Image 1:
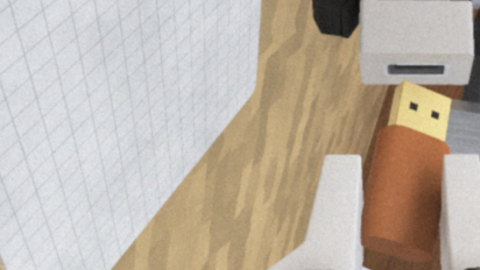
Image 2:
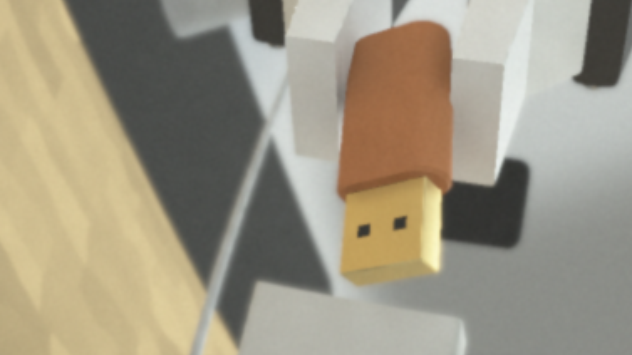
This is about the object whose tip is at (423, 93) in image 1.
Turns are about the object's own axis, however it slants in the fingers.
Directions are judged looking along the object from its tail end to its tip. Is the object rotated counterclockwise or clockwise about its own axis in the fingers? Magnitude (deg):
26.0° clockwise
